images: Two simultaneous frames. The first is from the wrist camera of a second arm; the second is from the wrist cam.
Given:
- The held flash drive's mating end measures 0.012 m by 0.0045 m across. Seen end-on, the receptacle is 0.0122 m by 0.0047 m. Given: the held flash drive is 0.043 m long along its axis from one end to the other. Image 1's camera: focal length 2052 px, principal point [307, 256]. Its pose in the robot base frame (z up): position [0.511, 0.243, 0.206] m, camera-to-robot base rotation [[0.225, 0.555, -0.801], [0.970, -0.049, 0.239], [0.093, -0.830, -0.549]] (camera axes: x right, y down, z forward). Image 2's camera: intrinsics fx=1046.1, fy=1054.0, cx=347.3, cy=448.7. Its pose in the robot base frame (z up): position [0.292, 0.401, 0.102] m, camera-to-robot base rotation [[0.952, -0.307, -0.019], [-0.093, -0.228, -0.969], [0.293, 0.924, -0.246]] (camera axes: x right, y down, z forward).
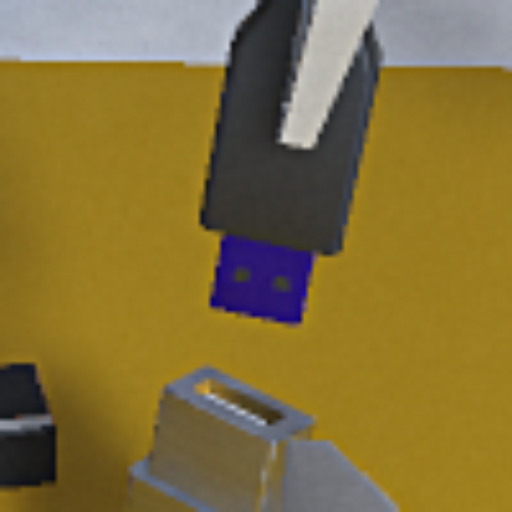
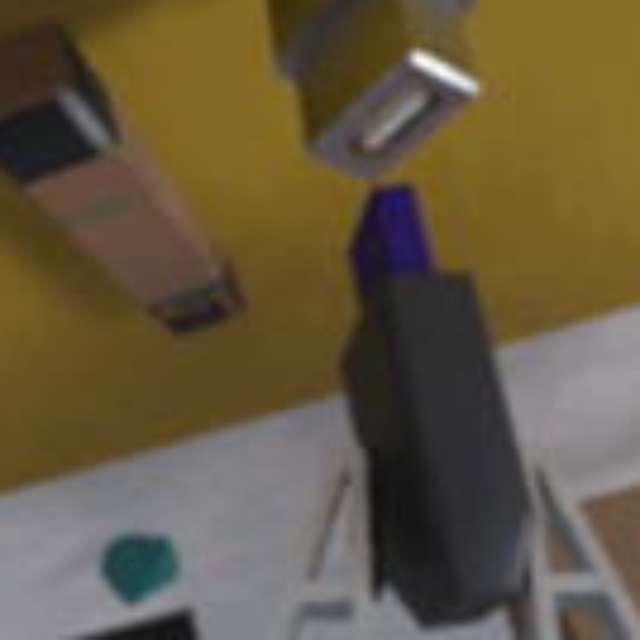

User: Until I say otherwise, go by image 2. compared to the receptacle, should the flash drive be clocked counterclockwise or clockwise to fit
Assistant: clockwise
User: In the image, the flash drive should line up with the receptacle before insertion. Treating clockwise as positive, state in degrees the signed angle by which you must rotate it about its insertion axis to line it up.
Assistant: +27°
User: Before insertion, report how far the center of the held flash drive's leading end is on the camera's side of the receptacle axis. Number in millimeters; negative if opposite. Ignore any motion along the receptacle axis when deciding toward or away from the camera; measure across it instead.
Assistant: 0.7
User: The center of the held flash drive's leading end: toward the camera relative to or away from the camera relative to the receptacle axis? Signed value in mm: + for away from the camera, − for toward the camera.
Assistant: -0.7
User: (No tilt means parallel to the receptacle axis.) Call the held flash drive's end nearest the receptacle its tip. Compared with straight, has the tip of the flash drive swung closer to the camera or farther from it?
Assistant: closer
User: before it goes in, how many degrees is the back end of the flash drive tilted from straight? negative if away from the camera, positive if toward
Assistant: -2°
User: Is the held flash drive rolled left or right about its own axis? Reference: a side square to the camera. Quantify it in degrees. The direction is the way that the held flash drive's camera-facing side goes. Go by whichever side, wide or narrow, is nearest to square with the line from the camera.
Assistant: right, 22°
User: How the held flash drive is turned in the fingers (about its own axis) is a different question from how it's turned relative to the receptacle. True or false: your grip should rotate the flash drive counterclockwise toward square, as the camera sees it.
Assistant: True
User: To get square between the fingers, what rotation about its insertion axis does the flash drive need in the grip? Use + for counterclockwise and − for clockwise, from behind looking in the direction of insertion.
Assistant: 13°
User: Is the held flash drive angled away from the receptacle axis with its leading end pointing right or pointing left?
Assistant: left
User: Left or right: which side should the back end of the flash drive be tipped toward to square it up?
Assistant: Left
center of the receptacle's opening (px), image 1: [239, 402]
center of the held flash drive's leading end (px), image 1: [256, 310]
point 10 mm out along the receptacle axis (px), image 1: [254, 334]
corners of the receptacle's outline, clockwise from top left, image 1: [191, 388], [212, 378], [287, 415], [268, 426]
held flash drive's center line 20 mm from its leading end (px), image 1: [283, 171]
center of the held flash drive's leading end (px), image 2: [378, 217]
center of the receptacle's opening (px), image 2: [391, 125]
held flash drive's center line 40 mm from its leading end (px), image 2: [463, 585]
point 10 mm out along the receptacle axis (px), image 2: [406, 200]
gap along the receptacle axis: 11.9 mm
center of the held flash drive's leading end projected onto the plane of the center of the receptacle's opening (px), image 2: [361, 127]
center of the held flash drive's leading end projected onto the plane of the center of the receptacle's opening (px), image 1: [238, 390]
